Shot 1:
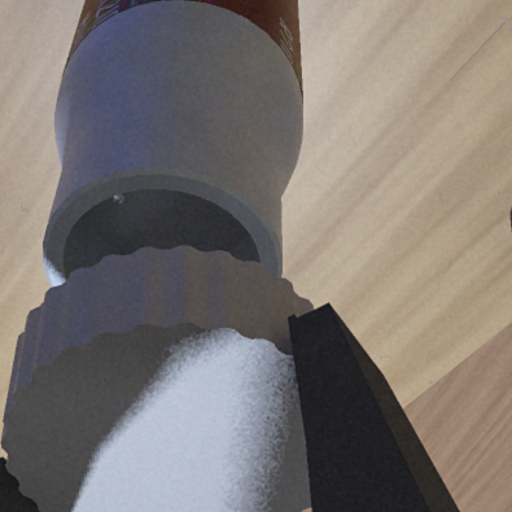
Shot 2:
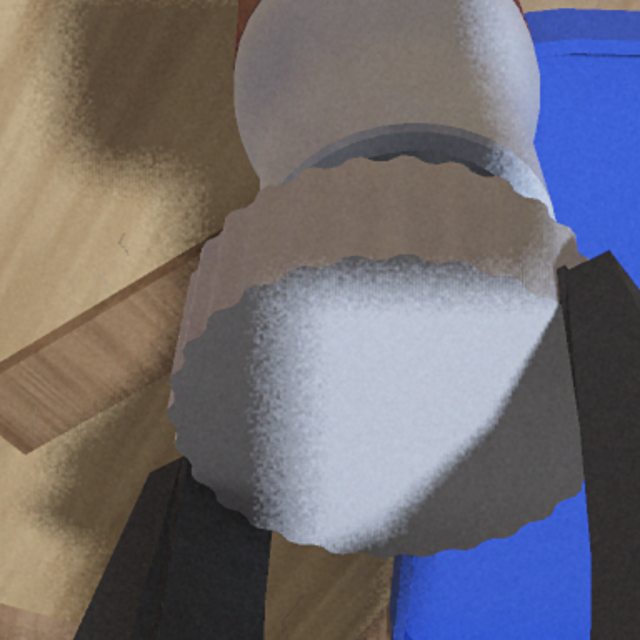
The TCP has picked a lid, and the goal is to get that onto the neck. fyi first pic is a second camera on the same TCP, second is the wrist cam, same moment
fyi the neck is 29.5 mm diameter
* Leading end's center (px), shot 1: (173, 371)
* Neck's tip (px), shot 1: (161, 269)
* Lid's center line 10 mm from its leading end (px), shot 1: (173, 438)
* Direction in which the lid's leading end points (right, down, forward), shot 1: [0.00, -0.64, 0.77]
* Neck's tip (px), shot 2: (408, 254)
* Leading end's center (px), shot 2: (393, 321)
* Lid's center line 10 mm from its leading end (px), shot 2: (393, 406)
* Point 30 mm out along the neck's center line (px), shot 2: (439, 485)
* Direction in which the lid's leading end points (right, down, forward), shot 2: [0.00, -0.64, 0.77]
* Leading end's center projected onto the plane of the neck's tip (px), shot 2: (383, 229)
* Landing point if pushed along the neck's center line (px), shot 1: (181, 289)
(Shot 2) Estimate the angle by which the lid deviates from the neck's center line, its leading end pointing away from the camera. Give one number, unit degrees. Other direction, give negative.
-3
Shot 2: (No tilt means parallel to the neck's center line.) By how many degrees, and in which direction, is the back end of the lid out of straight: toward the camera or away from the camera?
3°, away from the camera
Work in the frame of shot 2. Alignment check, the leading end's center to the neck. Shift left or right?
Right
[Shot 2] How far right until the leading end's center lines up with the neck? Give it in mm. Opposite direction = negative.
2.1
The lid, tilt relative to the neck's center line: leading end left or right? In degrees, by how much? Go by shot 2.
Right, 5°
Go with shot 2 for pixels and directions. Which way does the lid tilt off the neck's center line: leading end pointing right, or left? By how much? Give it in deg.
Right, 5°
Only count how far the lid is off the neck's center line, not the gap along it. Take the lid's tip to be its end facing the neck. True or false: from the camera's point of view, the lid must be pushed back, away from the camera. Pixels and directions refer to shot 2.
True
